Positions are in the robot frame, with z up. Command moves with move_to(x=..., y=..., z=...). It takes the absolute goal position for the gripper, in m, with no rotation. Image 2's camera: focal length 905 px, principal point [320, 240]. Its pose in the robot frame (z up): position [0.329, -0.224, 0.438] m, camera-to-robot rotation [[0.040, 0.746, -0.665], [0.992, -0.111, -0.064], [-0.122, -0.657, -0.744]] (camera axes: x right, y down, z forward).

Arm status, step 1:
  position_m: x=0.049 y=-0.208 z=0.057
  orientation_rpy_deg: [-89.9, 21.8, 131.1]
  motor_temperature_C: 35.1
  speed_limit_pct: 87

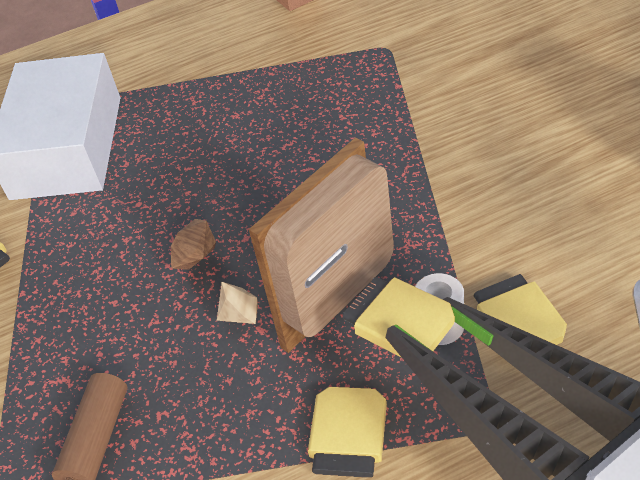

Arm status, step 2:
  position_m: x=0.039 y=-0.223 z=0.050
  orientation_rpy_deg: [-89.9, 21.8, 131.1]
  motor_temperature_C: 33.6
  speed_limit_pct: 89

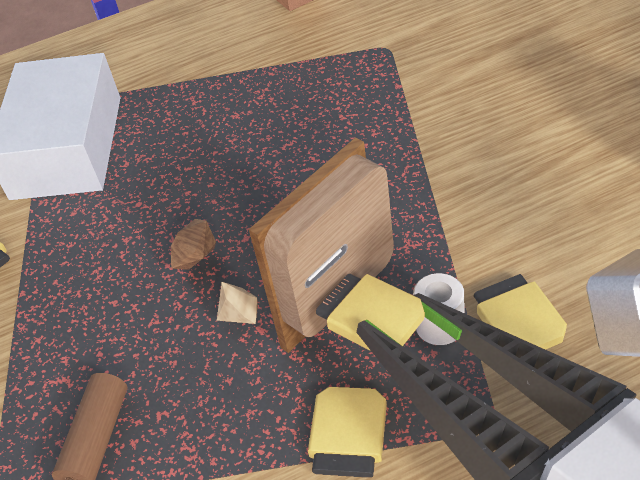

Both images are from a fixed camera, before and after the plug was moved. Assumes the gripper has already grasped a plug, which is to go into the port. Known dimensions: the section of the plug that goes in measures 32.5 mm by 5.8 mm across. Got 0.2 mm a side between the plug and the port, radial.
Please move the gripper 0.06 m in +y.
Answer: move_to(x=0.039, y=-0.163, z=0.050)

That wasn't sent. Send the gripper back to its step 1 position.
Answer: move_to(x=0.049, y=-0.208, z=0.057)
